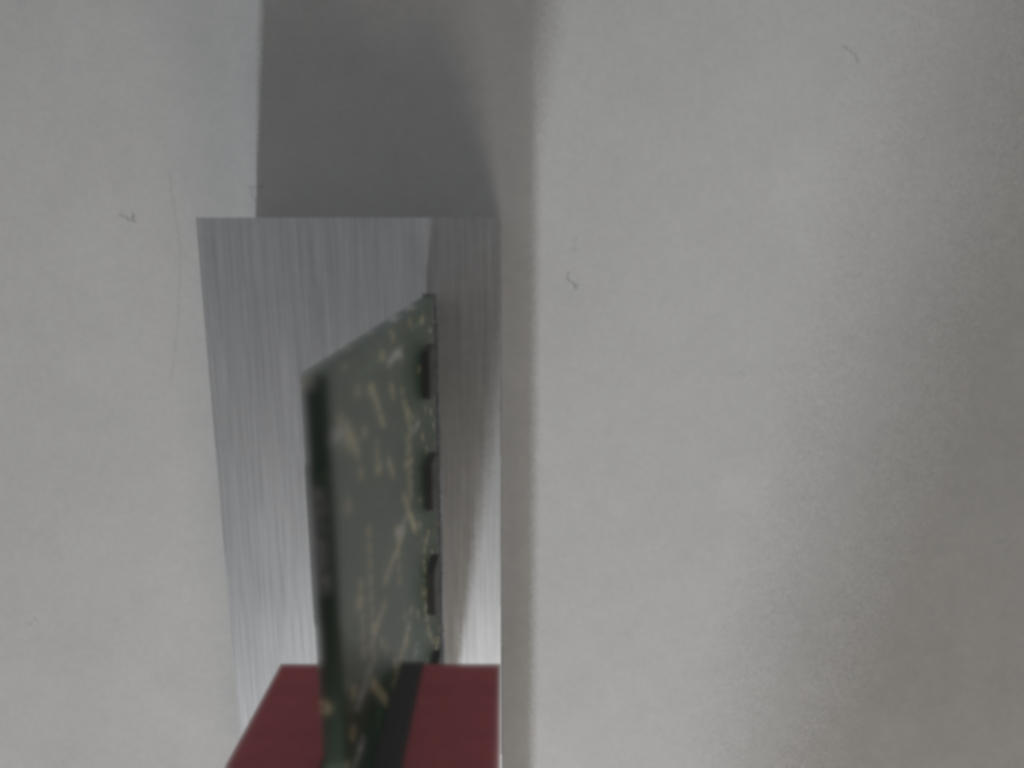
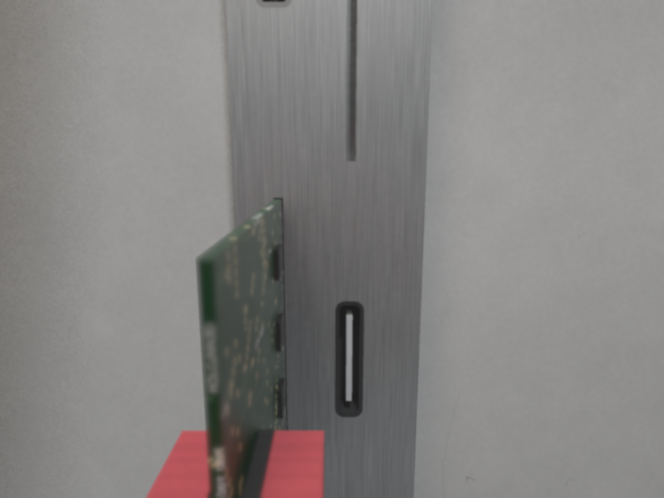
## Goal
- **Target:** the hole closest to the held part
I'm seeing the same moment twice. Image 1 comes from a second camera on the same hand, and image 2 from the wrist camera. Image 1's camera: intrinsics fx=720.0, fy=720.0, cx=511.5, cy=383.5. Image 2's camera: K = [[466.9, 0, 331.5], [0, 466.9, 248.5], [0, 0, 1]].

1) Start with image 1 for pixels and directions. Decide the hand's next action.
It's lined up and straight, so guide it straight in.
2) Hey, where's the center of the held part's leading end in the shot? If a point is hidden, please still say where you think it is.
[433, 552]
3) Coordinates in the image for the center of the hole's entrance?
[435, 546]
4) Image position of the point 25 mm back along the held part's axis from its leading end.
[410, 646]
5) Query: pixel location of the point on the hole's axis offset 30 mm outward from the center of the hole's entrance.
[407, 662]
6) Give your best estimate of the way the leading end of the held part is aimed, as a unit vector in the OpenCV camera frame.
[0.00, -0.20, 0.98]
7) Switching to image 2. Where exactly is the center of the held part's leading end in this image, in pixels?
[281, 363]
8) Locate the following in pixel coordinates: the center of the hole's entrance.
[281, 360]
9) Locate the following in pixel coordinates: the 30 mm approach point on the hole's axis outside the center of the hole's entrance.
[262, 437]
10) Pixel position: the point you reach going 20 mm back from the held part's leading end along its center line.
[270, 411]
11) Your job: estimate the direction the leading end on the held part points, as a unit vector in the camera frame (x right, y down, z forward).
[0.00, -0.20, 0.98]
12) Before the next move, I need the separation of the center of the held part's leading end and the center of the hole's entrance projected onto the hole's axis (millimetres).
1.8 mm
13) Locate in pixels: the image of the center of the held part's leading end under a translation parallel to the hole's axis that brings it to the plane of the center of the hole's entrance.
[282, 360]
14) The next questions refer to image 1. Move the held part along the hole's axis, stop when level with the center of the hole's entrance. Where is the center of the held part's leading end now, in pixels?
[435, 546]
